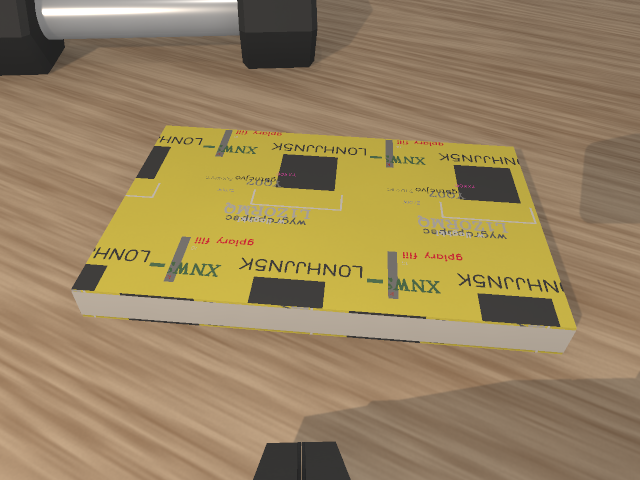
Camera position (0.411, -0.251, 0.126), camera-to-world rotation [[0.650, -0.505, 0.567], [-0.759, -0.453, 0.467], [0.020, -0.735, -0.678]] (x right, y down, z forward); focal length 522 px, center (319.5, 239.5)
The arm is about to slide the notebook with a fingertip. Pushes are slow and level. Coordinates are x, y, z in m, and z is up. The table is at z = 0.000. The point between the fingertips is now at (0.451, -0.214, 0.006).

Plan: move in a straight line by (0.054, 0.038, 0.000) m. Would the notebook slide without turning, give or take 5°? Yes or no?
Yes

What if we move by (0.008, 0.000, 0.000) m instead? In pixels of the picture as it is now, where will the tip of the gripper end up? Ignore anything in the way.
(323, 435)

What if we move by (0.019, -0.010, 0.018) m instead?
(393, 388)

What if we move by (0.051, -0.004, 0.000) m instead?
(432, 335)
